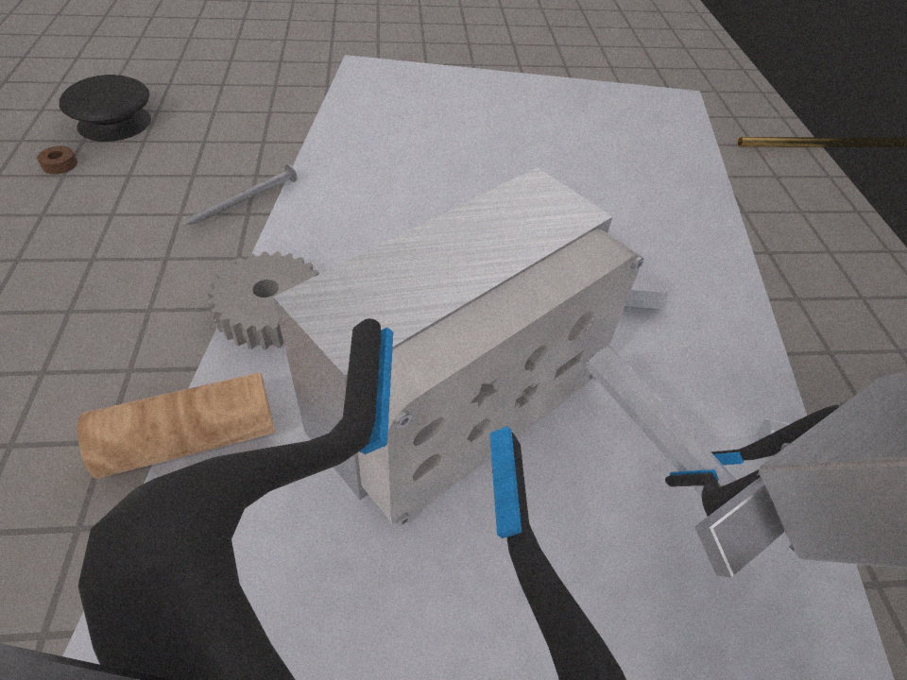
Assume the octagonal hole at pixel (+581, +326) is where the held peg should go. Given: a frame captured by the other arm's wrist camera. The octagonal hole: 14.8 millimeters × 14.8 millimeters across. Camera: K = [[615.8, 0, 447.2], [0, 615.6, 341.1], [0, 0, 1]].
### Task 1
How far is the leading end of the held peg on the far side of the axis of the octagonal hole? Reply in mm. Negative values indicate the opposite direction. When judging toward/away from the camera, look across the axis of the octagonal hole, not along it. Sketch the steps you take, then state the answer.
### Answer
Tip at (597, 356), octagonal hole at (581, 326)
Gap along the axis ≈ 9.9 mm
Pushed straight in, it lands at (580, 341)
Its miss has a component of 9.1 px further from the camera
Scale that way ≈ 0.79 px/mm
Offset = 9.1 / 0.79 = 11.5 mm
Final answer: +11.5
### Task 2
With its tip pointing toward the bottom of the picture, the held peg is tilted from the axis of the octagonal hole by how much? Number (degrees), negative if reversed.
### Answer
-8
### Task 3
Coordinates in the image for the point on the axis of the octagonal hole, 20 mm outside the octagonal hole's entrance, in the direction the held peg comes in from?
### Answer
(619, 356)
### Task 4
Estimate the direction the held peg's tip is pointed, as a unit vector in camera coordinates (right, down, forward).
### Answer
[-0.55, -0.71, 0.45]
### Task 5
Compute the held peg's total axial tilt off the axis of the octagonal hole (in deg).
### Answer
8°
